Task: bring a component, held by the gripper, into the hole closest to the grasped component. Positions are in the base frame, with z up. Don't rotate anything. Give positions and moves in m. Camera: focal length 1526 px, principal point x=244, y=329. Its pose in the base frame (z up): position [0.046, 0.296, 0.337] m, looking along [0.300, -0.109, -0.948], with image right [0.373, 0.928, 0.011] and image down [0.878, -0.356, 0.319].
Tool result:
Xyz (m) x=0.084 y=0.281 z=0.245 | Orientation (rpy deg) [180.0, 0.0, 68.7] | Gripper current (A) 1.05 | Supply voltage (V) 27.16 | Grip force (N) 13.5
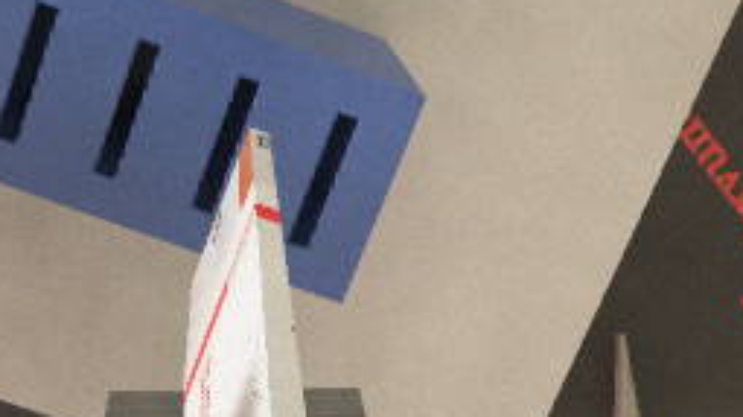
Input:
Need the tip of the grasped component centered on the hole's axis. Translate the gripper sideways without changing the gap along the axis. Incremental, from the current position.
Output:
x=0.002 y=-0.001 z=0.000
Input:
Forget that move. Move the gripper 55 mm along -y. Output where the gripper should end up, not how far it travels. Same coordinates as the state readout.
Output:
x=0.084 y=0.226 z=0.245
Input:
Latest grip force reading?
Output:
13.5 N
